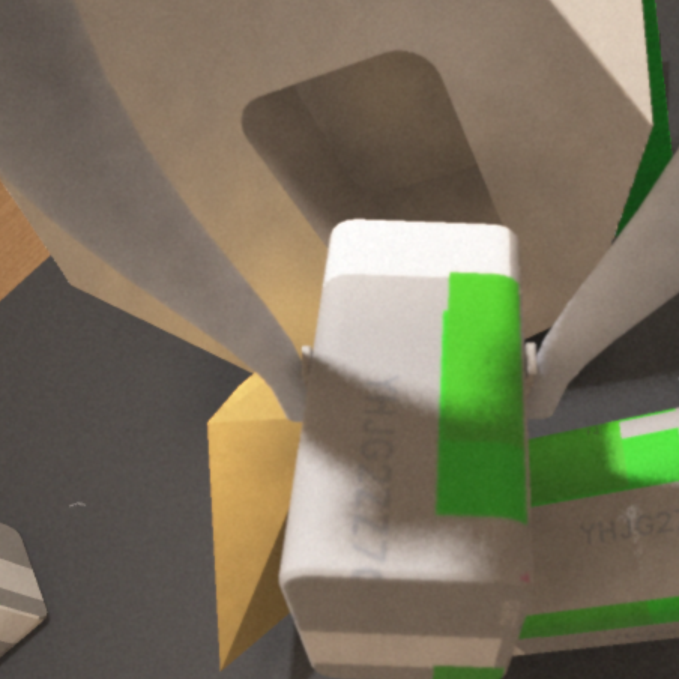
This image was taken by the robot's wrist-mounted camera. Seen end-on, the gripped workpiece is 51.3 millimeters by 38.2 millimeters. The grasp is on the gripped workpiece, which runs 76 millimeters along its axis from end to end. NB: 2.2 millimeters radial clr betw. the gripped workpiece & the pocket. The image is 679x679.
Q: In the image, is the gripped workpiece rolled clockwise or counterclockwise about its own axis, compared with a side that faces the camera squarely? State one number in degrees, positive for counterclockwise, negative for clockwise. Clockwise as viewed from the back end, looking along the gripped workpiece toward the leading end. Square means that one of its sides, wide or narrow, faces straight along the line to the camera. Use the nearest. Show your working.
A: Across its leading end, its midline runs from (342, 313) to (506, 319)
Square to the camera, that would run from (342, 311) to (505, 320)
So it's rolled about 2° counterclockwise
=> 2

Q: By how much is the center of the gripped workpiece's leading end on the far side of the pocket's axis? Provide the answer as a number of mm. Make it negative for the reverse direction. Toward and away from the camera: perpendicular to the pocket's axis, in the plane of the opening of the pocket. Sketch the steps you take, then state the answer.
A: Leading end at (424, 316), pocket at (382, 185)
Gap along the axis ≈ 23.8 mm
Pushed straight in, it lands at (429, 231)
Its miss has a component of 41.6 px away from the camera
Scale that way ≈ 3.27 px/mm
Offset = 41.6 / 3.27 = 12.7 mm
=> 12.7

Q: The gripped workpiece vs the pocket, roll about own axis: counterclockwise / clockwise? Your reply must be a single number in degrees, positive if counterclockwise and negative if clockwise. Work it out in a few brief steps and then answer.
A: Across its leading end, its midline runs from (342, 313) to (506, 319)
Matched to the pocket, that would run from (351, 334) to (503, 295)
So it's rolled about 22° clockwise
=> -22

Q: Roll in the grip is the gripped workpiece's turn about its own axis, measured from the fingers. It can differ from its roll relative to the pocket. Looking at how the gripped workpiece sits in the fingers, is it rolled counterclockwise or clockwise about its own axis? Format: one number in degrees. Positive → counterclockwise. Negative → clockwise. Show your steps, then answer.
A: Across its leading end, its midline runs from (342, 313) to (506, 319)
Square in the fingers, that would run from (343, 313) to (506, 318)
So it's rolled about 1° clockwise
=> -1

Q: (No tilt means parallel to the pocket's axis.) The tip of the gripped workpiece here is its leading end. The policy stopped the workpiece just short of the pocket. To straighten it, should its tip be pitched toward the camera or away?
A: Its tip should be pitched toward the camera.

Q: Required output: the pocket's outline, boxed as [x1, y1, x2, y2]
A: [224, 38, 512, 284]

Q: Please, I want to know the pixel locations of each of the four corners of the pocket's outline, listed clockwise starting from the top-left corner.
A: (224, 108), (425, 38), (512, 248), (354, 284)

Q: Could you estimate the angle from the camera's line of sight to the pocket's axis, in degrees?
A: 45
